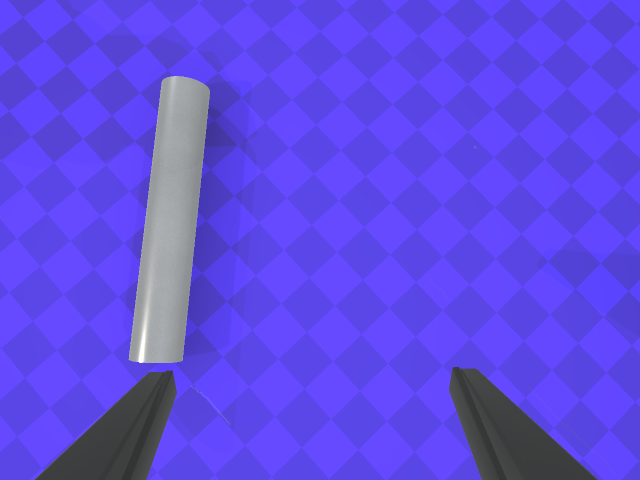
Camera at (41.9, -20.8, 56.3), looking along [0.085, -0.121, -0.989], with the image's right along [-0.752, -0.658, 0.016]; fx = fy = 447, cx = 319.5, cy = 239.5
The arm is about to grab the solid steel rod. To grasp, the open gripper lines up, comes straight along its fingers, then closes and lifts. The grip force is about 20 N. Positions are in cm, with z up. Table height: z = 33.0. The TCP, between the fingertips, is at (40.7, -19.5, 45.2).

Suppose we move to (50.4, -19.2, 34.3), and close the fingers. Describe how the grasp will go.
It's held firmly, and lifts cleanly.

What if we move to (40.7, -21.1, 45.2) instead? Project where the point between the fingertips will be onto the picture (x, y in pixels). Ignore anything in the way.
(358, 326)

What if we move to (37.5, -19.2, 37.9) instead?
(371, 411)

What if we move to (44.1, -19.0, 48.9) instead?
(142, 301)

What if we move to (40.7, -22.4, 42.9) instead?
(377, 290)
